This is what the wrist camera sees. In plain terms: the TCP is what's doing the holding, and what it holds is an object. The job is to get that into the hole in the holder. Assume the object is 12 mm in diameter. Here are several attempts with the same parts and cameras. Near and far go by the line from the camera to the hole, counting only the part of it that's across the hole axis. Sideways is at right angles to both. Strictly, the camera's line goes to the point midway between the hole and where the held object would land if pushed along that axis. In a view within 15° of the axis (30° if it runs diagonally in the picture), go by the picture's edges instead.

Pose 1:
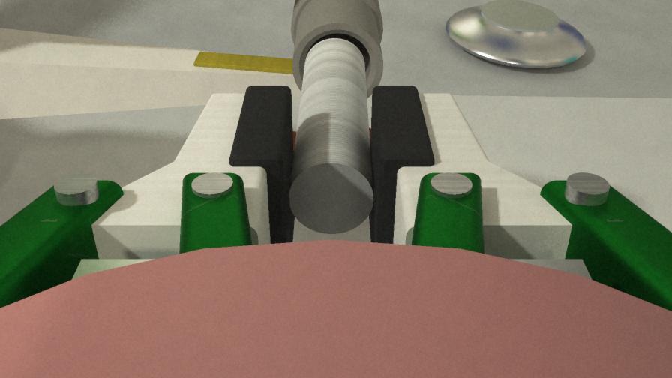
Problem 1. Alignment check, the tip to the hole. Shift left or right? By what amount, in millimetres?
0.6 mm right

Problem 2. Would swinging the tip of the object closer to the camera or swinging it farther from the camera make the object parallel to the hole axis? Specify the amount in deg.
1 degree farther

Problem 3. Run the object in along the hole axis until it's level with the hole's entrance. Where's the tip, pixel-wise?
[334, 48]

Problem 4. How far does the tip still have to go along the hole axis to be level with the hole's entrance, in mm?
10.8 mm

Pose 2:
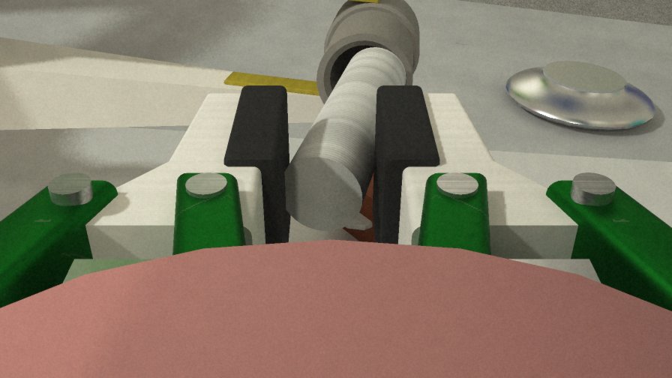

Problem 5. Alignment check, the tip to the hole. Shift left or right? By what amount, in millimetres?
2.1 mm left

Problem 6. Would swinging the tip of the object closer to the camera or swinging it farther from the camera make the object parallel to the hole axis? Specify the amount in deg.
6 degrees farther

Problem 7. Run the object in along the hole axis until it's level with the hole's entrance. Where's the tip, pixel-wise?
[376, 72]

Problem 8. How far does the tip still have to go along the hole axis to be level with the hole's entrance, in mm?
2.7 mm

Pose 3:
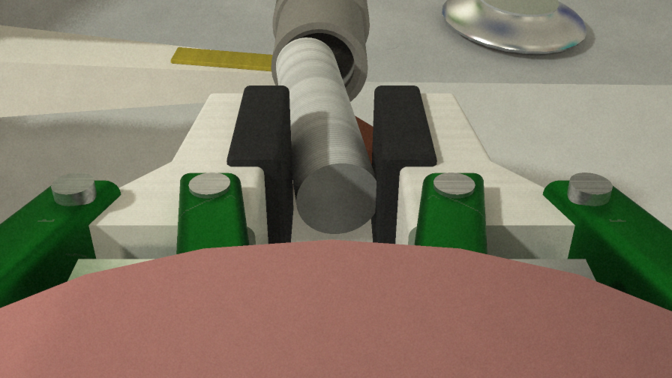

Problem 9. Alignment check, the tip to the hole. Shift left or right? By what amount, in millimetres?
2.7 mm right

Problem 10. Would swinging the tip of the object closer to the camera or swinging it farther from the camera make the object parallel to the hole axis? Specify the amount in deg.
1 degree closer

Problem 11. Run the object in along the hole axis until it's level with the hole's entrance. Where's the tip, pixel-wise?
[306, 61]

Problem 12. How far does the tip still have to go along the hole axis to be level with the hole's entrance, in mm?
2.6 mm

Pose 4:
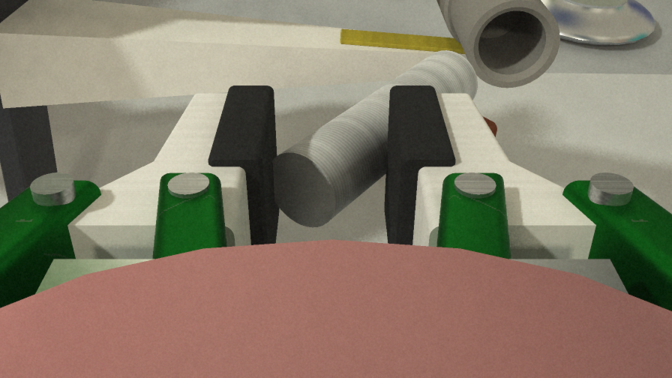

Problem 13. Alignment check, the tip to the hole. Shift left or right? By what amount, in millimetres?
14.3 mm right

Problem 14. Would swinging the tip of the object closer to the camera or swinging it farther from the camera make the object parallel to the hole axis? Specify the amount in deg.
19 degrees closer

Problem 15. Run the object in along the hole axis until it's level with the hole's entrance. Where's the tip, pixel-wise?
[437, 47]

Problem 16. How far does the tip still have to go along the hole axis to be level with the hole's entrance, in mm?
17.1 mm

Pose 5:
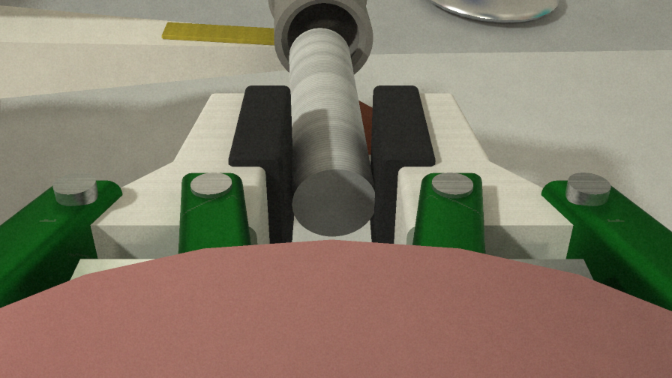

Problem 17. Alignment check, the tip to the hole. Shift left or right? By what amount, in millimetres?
1.2 mm right

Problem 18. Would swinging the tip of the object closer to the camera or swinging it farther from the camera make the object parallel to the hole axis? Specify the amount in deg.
1 degree farther

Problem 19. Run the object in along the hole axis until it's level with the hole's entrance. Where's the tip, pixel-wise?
[319, 52]

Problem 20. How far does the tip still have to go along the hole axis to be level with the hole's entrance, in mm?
1.9 mm

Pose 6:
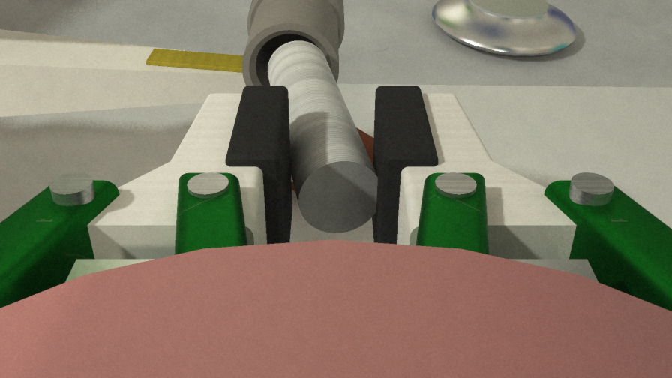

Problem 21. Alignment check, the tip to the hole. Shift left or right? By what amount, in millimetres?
1.4 mm left

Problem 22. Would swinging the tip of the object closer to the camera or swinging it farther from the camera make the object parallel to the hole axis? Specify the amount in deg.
2 degrees closer

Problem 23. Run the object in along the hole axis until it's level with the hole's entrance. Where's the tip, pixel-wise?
[298, 65]

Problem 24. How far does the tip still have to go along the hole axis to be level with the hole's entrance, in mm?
2.2 mm
